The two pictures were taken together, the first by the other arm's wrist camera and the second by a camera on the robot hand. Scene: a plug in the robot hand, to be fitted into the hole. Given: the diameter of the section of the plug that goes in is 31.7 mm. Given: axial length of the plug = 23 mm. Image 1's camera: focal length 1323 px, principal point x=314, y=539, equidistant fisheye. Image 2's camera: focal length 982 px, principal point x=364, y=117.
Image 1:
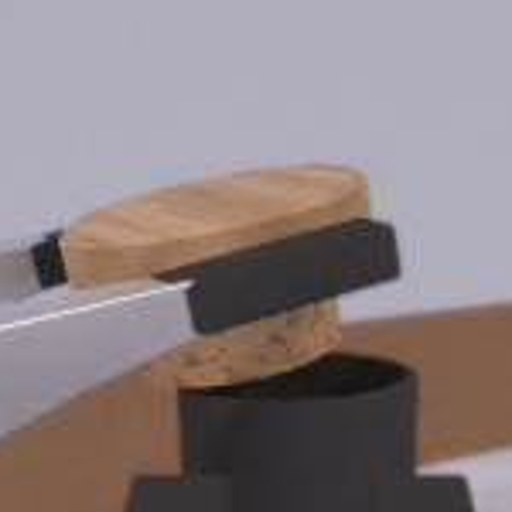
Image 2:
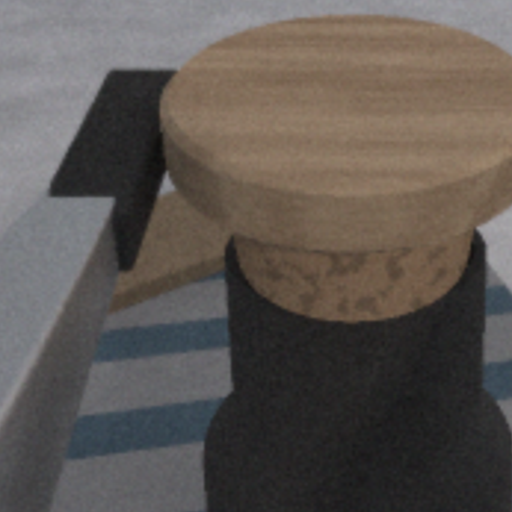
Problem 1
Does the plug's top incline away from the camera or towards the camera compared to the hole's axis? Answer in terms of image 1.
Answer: towards
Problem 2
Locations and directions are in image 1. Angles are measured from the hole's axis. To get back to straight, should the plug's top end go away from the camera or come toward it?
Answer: Away
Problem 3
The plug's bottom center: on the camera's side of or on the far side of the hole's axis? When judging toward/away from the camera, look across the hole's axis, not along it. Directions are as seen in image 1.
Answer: camera's side
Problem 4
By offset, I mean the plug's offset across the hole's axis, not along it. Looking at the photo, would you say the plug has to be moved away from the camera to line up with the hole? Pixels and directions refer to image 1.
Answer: Yes
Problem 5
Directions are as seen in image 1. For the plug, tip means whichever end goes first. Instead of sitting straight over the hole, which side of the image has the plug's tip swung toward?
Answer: Right
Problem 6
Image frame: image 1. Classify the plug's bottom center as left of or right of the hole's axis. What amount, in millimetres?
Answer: left, 8.1 mm
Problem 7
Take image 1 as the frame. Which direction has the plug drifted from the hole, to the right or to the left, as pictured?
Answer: It has drifted to the left.
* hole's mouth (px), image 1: x=297, y=373
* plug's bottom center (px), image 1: x=241, y=352
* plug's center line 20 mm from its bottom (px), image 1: x=215, y=220
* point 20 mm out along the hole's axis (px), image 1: x=295, y=240
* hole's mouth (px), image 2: x=355, y=245
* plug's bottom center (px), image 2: x=353, y=246
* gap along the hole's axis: 4.1 mm
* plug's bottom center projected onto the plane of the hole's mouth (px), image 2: x=353, y=274
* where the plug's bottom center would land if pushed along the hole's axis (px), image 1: x=242, y=379
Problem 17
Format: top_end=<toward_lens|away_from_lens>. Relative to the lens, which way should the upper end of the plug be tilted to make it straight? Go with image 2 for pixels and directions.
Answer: top_end=away_from_lens
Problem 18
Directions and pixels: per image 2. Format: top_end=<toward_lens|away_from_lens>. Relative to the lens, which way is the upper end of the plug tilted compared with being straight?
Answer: top_end=toward_lens
